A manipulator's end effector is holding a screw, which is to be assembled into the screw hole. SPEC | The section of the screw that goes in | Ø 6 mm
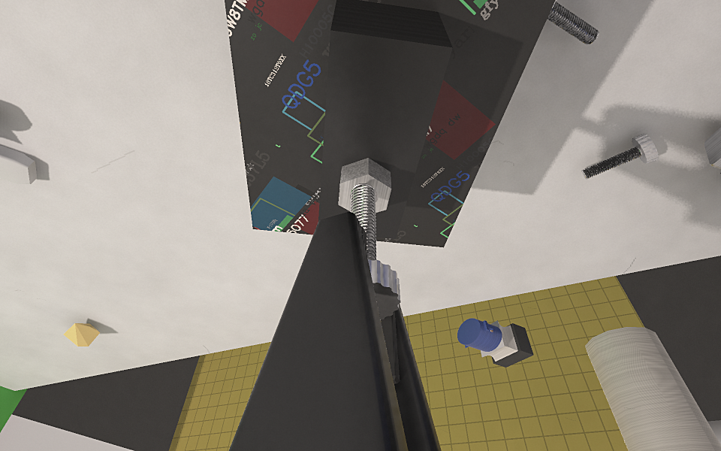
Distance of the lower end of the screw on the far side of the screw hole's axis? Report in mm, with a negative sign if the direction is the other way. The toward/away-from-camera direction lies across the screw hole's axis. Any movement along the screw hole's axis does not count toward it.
-4
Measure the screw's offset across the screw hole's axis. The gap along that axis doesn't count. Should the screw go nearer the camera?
No
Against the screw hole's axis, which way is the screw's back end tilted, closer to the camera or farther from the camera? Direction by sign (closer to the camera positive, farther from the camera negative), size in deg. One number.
0
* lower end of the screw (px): (363, 192)
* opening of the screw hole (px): (364, 196)
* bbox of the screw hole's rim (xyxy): [350, 186, 378, 207]
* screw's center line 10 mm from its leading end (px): (362, 221)
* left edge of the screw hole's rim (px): (350, 196)
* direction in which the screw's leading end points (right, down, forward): [0.02, -0.72, 0.69]
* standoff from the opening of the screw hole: 3 mm
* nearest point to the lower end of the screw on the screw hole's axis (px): (364, 205)
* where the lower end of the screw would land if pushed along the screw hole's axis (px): (363, 184)
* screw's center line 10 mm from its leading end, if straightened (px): (362, 221)
